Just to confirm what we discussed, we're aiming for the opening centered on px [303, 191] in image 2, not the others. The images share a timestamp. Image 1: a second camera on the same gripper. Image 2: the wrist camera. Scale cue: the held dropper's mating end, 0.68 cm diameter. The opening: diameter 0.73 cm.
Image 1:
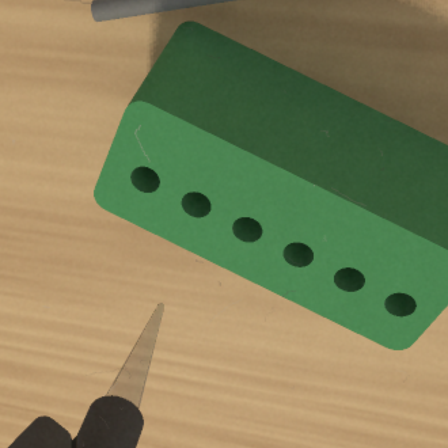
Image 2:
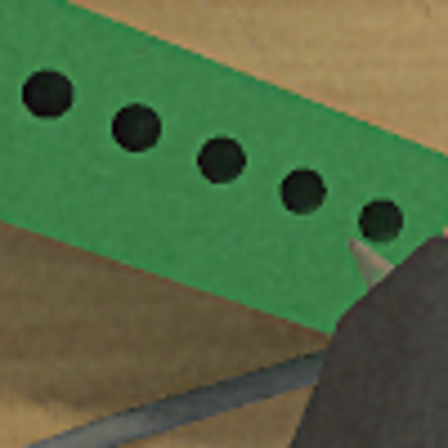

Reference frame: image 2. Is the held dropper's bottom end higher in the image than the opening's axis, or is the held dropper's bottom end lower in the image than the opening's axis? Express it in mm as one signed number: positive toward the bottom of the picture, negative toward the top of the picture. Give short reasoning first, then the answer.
Tip at x=352, y=242, opening at x=303, y=191
Gap along the axis ≈ 42.5 mm
Pushed straight in, it lands at x=276, y=226
Its miss has a component of 34.6 px toward the bottom of the picture
Scale that way ≈ 6.51 px/mm
Offset = 34.6 / 6.51 = 5.3 mm
Answer: +5.3
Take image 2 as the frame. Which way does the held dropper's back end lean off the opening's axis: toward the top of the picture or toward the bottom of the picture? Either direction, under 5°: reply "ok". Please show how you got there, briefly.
Tip at x=352, y=242
10 mm back along its center line: x=368, y=261
If it were straight, that would be at x=375, y=247
The difference has a component of 14.4 px toward the bottom of the picture
At about 8.28 px/mm, that's 14.4 / 8.28 = 1.7 mm
Its back end leans asin(1.7 / 10) = 10° that way, so its tip points toward the top of the picture
Answer: down
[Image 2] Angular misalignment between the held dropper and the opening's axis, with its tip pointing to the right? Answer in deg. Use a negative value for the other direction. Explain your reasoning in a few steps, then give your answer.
Tip at x=352, y=242
10 mm back along its center line: x=368, y=261
If it were straight, that would be at x=375, y=247
The difference has a component of 6.6 px to the left
At about 7.99 px/mm, that's 6.6 / 7.99 = 0.8 mm
Its back end leans asin(0.8 / 10) = 5° that way, so its tip points to the right
Answer: +5
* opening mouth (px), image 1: x=196, y=204
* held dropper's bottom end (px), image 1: x=161, y=305
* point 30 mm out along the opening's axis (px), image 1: x=159, y=283
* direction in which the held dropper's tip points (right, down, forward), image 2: [-0.30, -0.17, 0.94]
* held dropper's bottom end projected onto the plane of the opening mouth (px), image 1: x=214, y=188
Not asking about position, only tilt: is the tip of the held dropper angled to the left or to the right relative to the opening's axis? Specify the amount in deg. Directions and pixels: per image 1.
1° left
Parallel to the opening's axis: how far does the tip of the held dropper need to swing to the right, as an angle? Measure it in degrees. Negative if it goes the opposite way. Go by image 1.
+1
